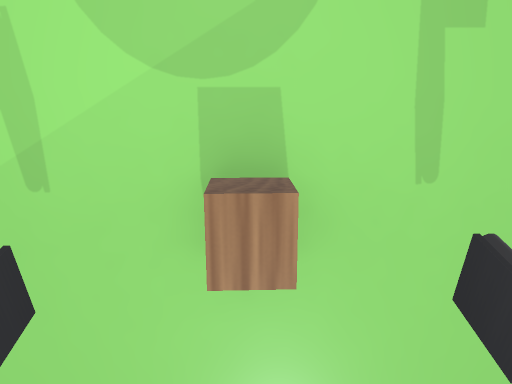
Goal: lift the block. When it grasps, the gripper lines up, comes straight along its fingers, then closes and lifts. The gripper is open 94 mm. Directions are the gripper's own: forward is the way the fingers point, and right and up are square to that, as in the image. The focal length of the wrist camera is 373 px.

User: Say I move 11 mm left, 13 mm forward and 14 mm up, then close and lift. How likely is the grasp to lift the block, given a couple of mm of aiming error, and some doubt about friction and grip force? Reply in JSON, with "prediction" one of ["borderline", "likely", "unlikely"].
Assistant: {"prediction": "likely"}
